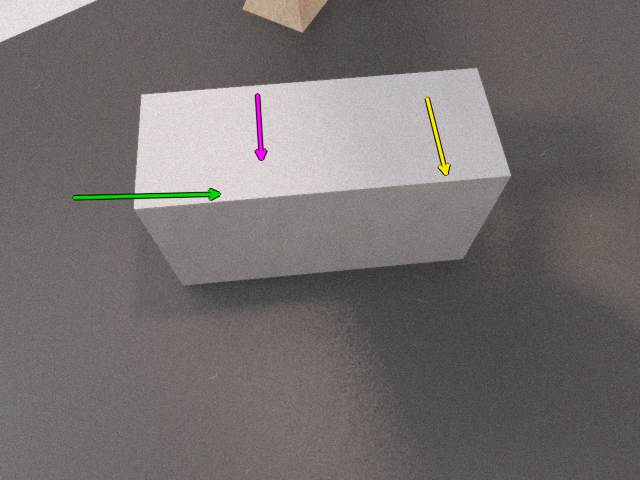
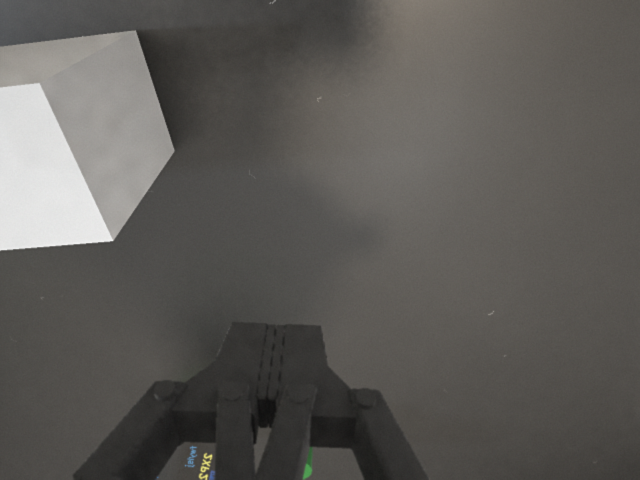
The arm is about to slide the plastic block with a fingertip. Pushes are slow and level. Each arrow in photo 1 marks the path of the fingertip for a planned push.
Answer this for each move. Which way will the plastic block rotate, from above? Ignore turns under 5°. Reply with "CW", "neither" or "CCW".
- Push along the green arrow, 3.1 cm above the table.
neither
